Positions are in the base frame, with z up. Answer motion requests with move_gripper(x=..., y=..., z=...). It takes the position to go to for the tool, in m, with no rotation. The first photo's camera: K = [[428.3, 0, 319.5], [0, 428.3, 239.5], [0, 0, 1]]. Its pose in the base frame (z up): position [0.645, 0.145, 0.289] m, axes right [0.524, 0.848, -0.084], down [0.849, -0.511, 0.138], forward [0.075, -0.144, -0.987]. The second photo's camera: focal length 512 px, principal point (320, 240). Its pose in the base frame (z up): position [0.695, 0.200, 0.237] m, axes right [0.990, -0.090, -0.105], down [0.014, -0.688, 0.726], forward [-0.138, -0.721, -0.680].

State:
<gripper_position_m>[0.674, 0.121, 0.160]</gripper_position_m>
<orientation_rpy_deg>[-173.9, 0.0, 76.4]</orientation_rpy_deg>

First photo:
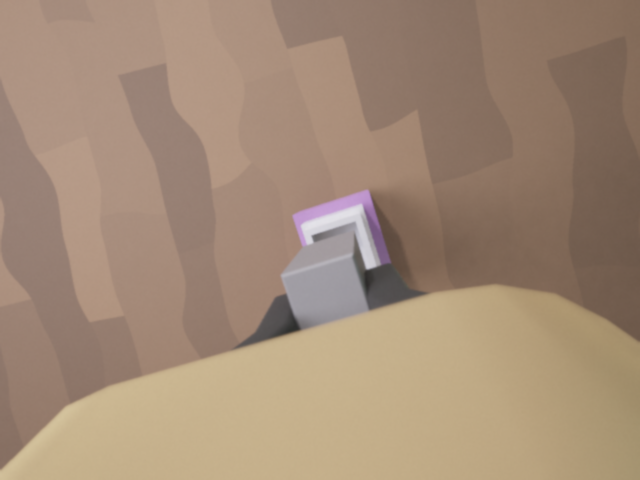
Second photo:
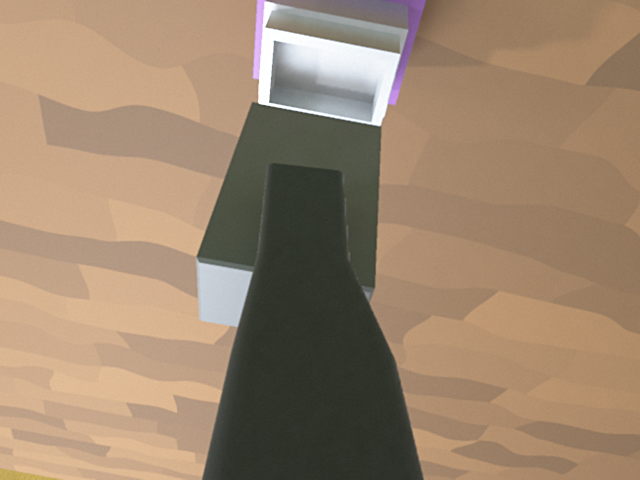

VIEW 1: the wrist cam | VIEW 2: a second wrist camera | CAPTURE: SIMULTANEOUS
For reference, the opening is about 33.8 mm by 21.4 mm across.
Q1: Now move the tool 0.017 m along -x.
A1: move_gripper(x=0.657, y=0.121, z=0.160)
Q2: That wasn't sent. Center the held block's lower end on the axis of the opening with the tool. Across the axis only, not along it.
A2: move_gripper(x=0.674, y=0.121, z=0.160)
